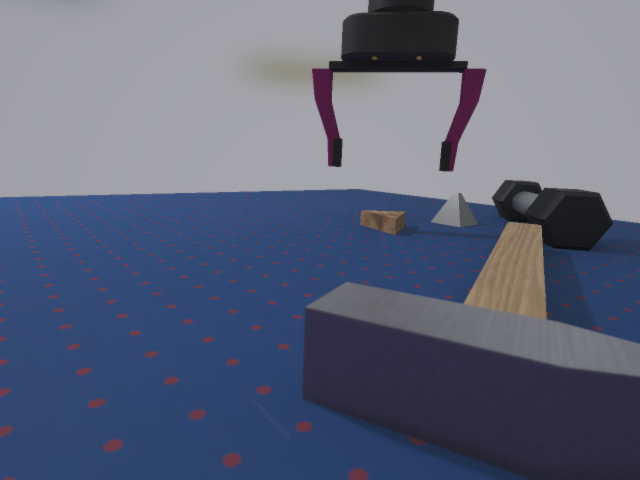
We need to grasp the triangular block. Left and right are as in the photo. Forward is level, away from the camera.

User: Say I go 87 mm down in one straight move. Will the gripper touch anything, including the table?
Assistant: Yes.
